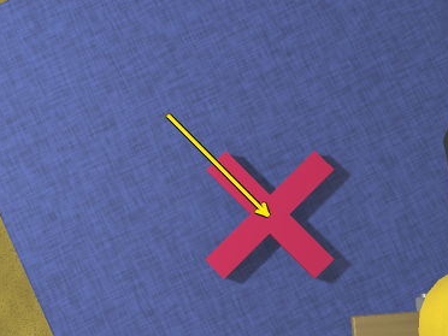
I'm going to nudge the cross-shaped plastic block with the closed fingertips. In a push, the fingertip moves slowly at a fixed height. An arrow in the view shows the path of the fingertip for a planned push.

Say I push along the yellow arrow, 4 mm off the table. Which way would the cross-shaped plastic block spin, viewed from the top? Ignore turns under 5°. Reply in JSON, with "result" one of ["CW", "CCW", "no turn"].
{"result": "no turn"}
